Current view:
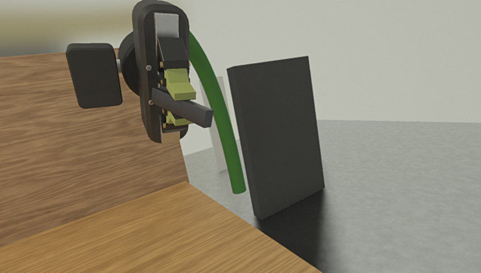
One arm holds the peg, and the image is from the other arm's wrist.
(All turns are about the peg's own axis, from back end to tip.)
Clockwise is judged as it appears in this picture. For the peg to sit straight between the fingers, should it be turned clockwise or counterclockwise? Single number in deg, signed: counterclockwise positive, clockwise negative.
12
